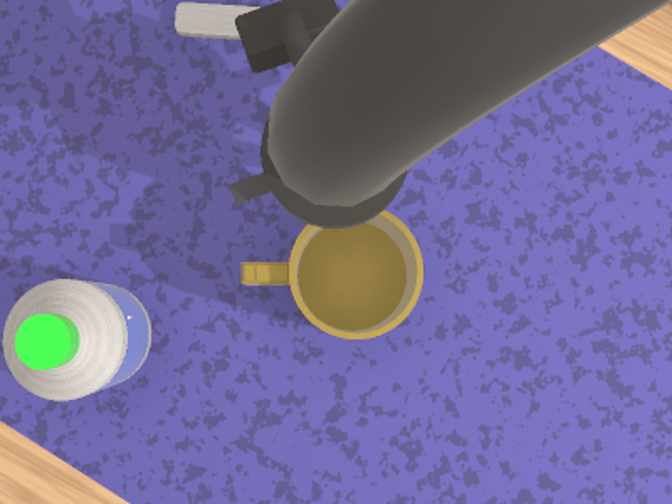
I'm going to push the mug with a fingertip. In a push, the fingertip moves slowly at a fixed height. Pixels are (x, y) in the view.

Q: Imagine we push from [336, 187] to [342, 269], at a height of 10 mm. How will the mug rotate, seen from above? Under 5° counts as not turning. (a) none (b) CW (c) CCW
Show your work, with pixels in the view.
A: In the view, it goes mostly down.
The center of mass is at [343, 273].
The push's line passes through the center of mass.
Pushing down, through the center of mass, slides it with almost no turn.
Answer: a
